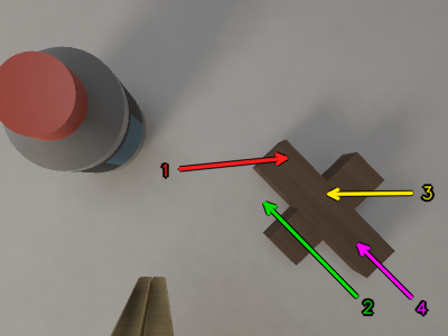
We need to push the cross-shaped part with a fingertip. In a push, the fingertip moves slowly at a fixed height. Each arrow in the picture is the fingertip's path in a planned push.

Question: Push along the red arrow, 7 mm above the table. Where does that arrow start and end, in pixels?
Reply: From (180, 168) to (285, 158)

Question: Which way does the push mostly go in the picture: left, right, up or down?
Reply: right

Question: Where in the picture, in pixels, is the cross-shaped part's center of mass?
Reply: (320, 207)

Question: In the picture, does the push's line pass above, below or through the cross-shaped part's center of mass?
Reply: Above it

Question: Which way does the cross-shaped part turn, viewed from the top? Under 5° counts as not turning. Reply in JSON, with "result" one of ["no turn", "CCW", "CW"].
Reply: {"result": "CW"}
